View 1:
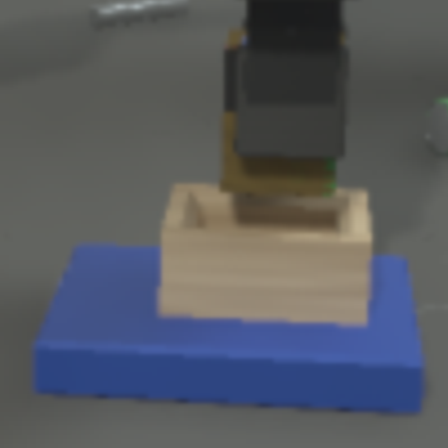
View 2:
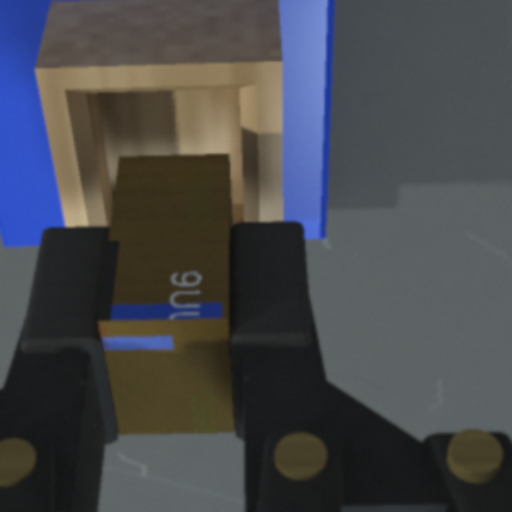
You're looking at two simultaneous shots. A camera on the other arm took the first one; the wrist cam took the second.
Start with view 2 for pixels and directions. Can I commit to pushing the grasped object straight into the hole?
Yes. It's lined up and straight, so push it straight in.
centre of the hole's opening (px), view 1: (267, 211)
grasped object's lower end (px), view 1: (277, 183)
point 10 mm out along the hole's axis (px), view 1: (269, 155)
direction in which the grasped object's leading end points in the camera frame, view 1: [0.00, 0.94, 0.33]
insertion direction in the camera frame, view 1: [0.02, 0.95, 0.32]
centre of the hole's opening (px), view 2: (169, 180)
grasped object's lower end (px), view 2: (179, 214)
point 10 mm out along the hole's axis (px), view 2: (166, 236)
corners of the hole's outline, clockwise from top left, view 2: (84, 103), (239, 98), (245, 249), (108, 252)
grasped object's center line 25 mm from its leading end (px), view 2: (170, 378)
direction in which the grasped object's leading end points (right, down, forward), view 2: [0.00, -0.68, 0.73]
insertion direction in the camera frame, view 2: [0.00, -0.68, 0.74]
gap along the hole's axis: 4.5 mm
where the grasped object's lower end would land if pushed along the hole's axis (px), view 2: (181, 190)
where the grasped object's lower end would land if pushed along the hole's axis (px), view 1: (276, 209)
